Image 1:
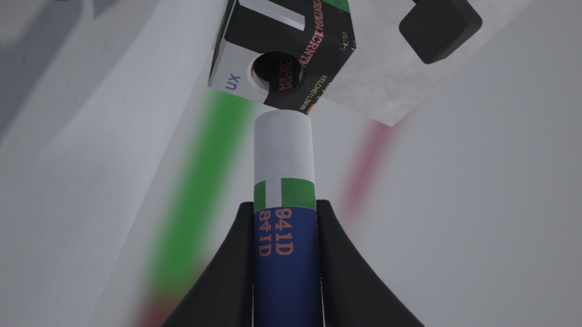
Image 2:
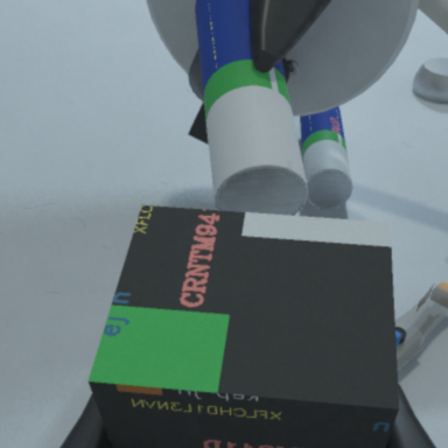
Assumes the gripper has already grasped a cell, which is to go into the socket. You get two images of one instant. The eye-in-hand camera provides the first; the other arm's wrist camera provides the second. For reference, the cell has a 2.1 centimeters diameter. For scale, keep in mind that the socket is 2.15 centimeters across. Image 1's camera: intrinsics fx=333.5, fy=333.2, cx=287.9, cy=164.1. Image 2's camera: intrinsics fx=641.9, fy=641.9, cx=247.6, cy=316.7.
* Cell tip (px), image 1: (282, 123)
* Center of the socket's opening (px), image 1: (276, 75)
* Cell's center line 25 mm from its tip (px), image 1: (284, 187)
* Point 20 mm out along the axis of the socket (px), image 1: (275, 111)
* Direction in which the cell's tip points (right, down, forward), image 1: [-0.03, -0.94, 0.35]
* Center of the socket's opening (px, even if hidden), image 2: (250, 292)
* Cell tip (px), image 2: (261, 199)
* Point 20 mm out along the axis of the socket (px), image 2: (259, 223)
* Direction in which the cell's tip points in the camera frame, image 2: [0.11, 0.85, -0.51]
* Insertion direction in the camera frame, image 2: [-0.10, 0.78, -0.62]
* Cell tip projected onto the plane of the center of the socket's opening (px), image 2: (250, 283)
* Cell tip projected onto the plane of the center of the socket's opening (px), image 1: (283, 77)

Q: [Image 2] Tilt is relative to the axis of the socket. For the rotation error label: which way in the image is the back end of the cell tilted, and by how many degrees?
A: Left, 13°

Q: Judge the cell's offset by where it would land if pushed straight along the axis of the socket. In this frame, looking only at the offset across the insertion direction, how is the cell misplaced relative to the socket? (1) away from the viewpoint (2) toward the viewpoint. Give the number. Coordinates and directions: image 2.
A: 2

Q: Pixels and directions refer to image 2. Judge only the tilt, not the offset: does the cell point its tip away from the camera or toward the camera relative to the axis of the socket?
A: Away

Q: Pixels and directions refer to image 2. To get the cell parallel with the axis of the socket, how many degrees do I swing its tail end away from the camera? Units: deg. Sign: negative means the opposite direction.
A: 6
